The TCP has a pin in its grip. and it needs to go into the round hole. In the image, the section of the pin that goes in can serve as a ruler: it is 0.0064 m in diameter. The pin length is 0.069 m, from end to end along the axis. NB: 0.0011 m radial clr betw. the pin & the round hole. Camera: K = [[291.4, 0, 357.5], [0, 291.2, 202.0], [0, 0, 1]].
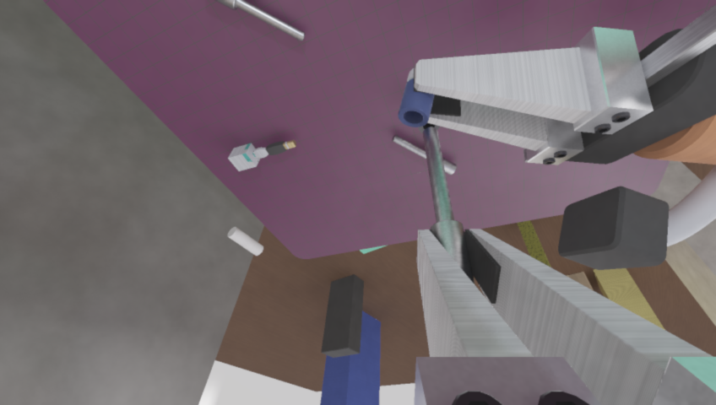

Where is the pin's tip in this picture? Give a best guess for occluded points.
(429, 131)

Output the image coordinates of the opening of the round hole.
(412, 118)

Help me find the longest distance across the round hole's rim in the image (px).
20

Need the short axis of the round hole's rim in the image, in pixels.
13

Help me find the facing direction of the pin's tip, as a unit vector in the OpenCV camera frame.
[0.00, -0.86, 0.51]

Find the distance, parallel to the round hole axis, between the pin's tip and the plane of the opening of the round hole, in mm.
2 mm

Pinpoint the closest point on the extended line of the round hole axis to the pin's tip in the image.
(412, 122)

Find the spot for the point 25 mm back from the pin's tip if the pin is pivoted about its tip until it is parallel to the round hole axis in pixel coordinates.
(418, 181)

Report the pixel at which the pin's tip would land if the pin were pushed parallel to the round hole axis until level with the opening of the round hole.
(430, 127)

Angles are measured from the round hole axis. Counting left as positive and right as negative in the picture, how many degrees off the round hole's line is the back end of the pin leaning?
-16°

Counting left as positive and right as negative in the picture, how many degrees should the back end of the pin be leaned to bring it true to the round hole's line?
16°

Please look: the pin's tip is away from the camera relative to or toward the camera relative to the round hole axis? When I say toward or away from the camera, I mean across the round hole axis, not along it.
away

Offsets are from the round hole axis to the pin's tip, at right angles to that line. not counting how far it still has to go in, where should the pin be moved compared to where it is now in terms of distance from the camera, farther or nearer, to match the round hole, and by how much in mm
nearer, 4 mm

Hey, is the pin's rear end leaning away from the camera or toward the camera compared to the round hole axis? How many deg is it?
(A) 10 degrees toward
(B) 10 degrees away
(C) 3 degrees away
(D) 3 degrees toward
A

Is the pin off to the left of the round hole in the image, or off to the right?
It's off to the right.

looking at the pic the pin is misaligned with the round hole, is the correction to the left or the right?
to the left
